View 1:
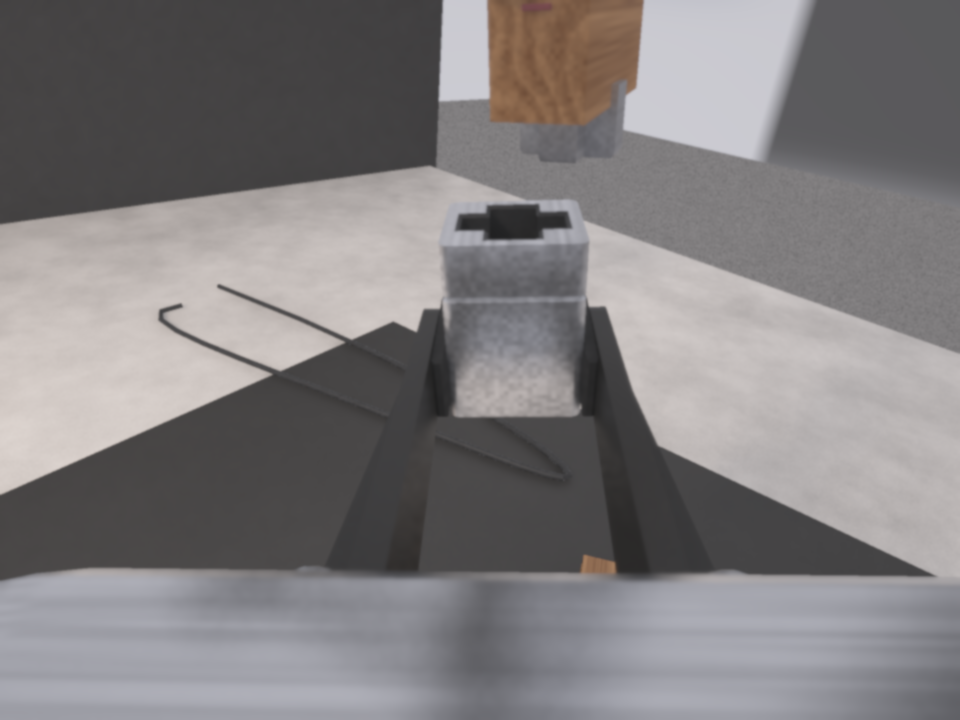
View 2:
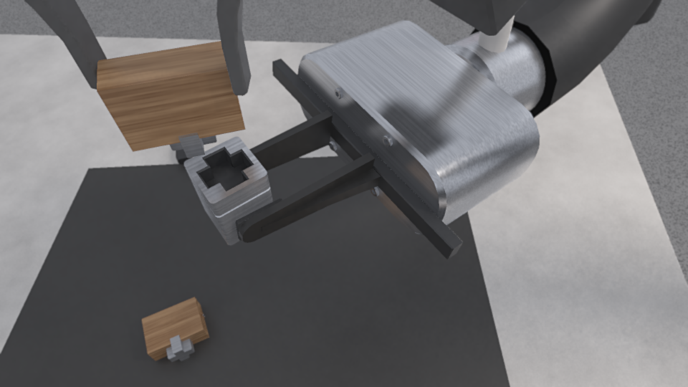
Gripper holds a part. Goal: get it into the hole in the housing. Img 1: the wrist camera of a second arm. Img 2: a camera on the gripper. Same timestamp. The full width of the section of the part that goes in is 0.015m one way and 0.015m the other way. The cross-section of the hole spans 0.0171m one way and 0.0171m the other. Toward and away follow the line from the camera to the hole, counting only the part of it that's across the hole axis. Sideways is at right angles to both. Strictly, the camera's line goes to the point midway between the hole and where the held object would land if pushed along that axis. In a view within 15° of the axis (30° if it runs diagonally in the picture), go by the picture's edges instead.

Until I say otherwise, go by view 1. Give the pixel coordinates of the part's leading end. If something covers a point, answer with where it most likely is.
(570, 152)
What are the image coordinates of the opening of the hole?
(513, 220)
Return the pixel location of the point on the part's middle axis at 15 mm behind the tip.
(574, 46)
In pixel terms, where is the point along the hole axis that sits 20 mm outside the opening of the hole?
(511, 85)
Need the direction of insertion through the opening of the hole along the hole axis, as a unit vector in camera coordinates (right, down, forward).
[0.04, 0.86, 0.51]
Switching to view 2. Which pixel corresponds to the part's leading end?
(194, 140)
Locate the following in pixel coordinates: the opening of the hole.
(225, 168)
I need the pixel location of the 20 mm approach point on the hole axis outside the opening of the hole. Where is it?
(212, 130)
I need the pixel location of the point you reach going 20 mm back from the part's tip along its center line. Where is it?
(177, 97)
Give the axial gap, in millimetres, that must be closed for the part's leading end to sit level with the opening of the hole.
9.4 mm
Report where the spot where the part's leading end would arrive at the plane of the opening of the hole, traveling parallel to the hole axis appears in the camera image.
(201, 157)
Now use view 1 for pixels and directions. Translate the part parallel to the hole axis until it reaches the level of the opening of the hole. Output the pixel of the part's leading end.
(568, 210)
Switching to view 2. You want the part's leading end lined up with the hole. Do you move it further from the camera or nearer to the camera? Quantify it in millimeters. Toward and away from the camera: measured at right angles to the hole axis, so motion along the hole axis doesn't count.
8.1 mm nearer
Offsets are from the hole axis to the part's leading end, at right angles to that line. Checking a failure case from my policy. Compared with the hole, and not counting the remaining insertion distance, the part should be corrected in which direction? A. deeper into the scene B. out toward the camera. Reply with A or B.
B
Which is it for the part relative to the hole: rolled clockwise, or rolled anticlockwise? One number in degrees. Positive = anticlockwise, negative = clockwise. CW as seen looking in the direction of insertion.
-20
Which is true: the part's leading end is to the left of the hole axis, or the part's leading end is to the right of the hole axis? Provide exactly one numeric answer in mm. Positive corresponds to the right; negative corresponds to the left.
-6.6
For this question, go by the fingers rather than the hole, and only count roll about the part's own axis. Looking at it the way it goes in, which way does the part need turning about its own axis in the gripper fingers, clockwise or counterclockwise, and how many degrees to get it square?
18° clockwise
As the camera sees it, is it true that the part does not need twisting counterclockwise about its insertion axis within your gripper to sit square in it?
Yes
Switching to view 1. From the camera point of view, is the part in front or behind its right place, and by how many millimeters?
Behind, 5.2 mm
